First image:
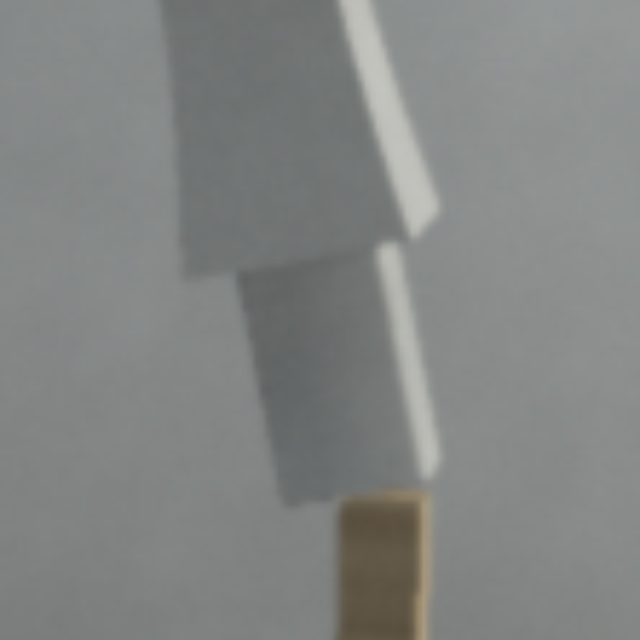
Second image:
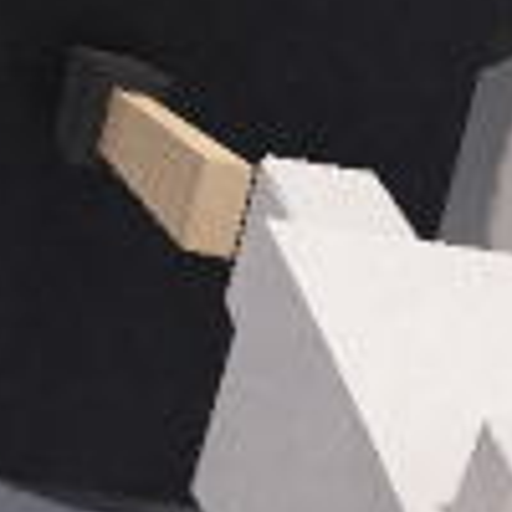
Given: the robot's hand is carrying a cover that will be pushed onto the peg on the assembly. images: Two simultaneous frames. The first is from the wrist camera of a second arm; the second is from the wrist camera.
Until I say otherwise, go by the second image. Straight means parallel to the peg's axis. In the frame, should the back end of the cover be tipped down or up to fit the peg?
up

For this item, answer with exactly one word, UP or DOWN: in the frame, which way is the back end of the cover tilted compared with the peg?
DOWN

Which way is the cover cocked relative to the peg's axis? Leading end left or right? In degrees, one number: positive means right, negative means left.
3

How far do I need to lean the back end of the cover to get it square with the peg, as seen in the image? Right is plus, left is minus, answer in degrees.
3°

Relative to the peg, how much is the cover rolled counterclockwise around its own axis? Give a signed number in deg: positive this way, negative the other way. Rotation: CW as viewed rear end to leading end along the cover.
4

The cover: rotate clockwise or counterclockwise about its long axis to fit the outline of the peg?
clockwise

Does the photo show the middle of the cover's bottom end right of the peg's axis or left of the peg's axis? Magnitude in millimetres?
right, 5.7 mm

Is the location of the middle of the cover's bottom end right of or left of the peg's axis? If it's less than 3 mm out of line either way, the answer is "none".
right

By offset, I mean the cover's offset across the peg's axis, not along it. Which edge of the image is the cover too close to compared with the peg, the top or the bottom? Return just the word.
bottom

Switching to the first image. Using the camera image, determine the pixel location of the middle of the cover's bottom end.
(363, 484)

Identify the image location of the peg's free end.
(385, 493)

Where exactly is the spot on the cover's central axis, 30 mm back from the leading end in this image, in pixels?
(289, 121)

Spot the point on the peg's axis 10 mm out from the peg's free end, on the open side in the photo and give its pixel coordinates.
(388, 374)

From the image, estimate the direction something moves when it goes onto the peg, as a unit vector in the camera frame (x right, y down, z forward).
[-0.03, 0.99, 0.11]

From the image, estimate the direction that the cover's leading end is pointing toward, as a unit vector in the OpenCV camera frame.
[0.19, 0.98, 0.08]

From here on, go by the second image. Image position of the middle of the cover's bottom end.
(300, 238)

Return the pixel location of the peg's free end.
(218, 208)

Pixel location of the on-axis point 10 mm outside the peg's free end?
(250, 236)

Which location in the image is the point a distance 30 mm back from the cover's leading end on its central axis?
(412, 475)

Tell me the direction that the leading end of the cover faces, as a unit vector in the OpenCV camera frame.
[0.02, -0.38, 0.93]

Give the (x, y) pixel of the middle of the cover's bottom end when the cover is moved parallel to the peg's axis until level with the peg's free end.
(292, 232)

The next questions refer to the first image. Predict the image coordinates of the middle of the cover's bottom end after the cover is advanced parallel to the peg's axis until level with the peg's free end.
(362, 510)

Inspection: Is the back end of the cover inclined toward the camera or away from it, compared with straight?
The back end is inclined 2° away from the camera.

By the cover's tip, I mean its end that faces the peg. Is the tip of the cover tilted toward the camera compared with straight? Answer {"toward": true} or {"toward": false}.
{"toward": true}
